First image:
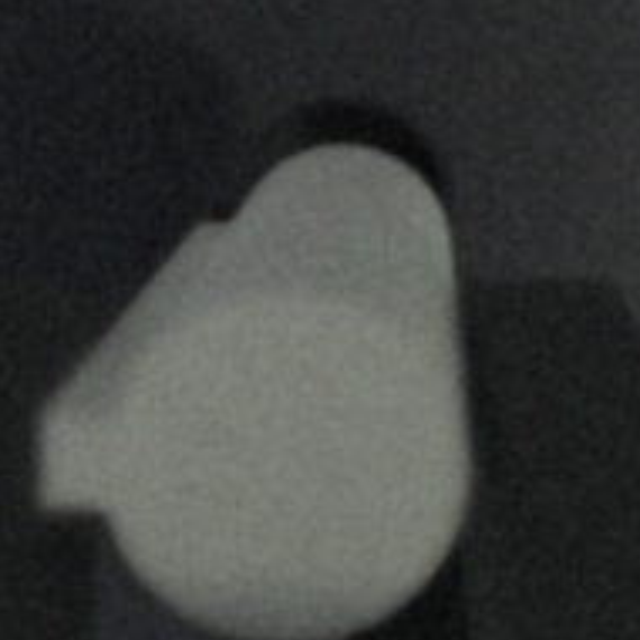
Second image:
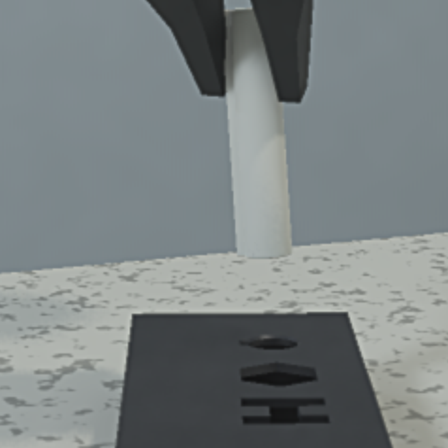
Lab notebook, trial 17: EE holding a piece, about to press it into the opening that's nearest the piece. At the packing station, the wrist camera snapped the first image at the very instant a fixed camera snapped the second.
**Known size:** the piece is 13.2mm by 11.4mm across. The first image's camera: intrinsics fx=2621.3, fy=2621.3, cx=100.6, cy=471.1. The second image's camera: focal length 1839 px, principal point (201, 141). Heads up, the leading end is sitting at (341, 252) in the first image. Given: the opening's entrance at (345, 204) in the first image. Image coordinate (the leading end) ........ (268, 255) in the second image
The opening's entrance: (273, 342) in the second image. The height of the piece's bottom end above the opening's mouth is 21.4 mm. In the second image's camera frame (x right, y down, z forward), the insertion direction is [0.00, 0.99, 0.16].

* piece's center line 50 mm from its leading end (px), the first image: (295, 416)
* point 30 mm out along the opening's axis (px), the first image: (375, 288)
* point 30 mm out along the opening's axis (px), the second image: (273, 221)
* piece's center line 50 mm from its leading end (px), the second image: (255, 48)
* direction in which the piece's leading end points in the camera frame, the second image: [0.07, 0.99, 0.09]
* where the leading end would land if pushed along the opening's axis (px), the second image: (268, 341)
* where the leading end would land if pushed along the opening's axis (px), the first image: (324, 197)
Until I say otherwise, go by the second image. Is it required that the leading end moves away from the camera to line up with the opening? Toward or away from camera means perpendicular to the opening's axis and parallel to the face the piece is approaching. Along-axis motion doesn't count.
no
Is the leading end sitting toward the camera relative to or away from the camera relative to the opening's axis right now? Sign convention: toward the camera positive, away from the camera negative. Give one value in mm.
-0.8
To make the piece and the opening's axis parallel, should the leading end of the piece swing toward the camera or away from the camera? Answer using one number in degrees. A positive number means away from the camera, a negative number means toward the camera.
+4
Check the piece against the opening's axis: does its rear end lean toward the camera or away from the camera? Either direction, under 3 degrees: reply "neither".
away
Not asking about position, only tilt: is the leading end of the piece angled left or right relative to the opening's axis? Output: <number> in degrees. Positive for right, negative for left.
+4
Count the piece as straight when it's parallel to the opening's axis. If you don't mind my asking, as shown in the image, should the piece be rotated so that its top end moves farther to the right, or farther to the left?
Its top end should move 4° farther to the right.
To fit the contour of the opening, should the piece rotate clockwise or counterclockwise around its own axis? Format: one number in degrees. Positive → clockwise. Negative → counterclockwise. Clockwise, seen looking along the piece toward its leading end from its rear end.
-19
